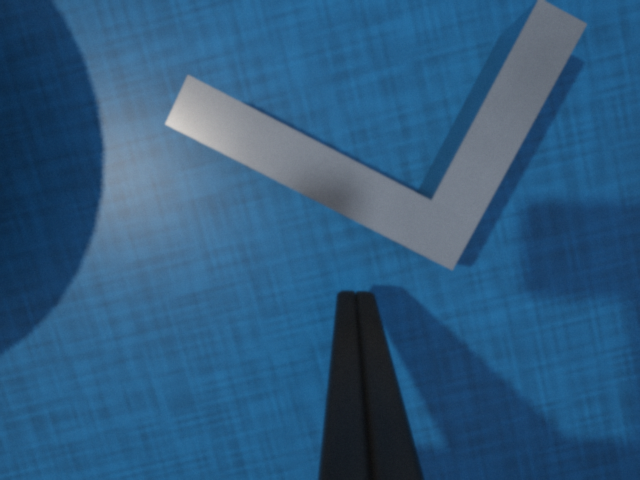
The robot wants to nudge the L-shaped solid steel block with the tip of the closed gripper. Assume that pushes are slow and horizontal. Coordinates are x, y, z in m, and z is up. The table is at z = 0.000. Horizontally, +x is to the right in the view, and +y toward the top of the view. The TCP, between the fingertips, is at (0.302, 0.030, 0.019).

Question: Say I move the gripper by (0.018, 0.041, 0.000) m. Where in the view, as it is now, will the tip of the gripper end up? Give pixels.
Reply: (414, 166)

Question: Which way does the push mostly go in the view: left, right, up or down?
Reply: up

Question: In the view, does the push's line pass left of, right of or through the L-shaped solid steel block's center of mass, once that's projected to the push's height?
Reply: Right of it

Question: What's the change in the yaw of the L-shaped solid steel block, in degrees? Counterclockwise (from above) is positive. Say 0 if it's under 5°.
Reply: 20

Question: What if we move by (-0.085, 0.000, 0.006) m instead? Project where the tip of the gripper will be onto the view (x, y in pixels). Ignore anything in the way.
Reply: (86, 298)

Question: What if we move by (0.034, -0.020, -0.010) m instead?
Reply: (447, 344)
